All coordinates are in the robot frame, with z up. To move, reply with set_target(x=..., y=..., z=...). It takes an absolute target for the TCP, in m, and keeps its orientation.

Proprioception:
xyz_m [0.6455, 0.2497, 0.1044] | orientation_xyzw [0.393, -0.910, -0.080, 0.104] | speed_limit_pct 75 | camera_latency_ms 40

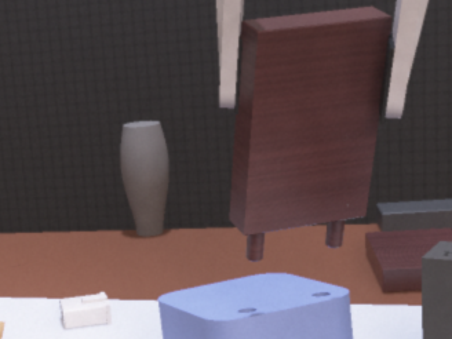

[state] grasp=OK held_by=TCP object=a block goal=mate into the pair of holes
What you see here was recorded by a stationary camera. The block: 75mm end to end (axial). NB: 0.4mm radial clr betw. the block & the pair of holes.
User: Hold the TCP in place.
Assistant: set_target(x=0.6455, y=0.2497, z=0.1044)
